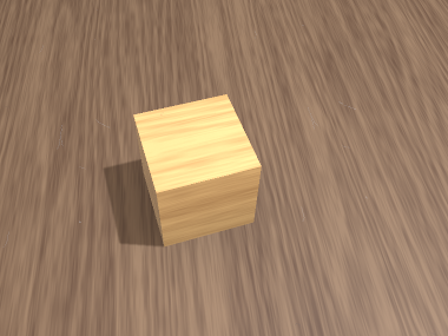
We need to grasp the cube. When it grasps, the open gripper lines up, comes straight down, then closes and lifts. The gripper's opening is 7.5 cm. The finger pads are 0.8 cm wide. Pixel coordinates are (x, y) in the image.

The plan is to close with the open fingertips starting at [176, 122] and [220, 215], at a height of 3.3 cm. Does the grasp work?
Yes
